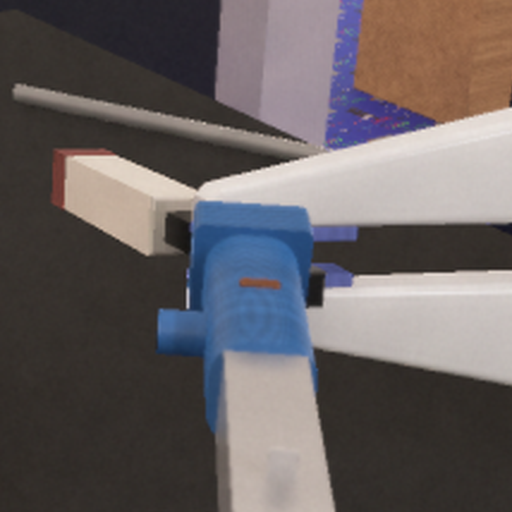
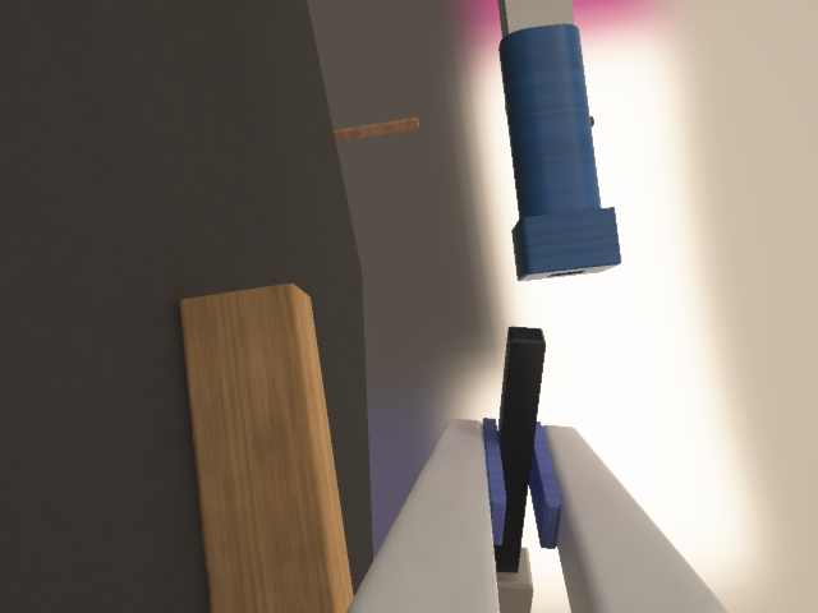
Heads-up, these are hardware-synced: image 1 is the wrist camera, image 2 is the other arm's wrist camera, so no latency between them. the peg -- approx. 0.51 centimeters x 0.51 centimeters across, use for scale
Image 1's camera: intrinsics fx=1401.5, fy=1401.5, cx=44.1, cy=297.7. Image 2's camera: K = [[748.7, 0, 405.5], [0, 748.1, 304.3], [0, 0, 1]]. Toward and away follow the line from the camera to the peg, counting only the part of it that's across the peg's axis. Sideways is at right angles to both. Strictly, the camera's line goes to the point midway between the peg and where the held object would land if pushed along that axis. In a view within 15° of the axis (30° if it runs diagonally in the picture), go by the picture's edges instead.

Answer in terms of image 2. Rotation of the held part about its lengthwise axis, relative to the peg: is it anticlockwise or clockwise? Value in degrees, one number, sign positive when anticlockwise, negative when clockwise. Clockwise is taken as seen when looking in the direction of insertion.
2
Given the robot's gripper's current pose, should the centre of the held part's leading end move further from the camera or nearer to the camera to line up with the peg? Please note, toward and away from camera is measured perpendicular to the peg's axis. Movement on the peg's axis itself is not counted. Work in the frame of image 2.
nearer
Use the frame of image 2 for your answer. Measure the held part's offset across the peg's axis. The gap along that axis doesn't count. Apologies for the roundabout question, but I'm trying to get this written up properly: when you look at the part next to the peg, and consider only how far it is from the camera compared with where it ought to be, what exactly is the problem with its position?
It's too far from the camera
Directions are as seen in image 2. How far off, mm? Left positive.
-4.8 mm
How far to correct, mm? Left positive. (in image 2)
4.8 mm
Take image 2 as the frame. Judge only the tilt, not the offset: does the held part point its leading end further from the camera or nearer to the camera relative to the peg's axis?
nearer
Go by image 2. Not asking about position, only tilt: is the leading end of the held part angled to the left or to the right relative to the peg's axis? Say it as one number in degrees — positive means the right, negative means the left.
14
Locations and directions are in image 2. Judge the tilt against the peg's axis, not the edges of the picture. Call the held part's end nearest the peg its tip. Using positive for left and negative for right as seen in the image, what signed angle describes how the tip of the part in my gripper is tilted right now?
-14°
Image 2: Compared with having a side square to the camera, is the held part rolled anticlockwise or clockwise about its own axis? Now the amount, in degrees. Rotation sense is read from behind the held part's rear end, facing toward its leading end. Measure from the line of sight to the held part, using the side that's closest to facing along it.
anticlockwise, 10°
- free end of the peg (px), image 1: x=309, y=291
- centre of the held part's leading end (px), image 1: x=246, y=254
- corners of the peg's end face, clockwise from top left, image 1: x=295, y=273, x=327, y=272, x=324, y=307, x=292, y=309
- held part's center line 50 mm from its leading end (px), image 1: x=267, y=456
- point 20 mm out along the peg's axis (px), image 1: x=392, y=332
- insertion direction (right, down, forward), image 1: [-0.34, -0.26, 0.90]
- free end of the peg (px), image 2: x=527, y=333
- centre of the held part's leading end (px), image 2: x=566, y=273
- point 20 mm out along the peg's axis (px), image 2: x=542, y=198
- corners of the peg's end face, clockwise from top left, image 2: x=508, y=325, x=542, y=327, x=546, y=341, x=510, y=339
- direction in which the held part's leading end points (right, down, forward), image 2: [0.11, 0.99, -0.05]
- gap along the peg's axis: 5.0 mm
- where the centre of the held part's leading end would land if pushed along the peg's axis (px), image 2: x=563, y=302
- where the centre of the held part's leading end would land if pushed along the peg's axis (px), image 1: x=228, y=245
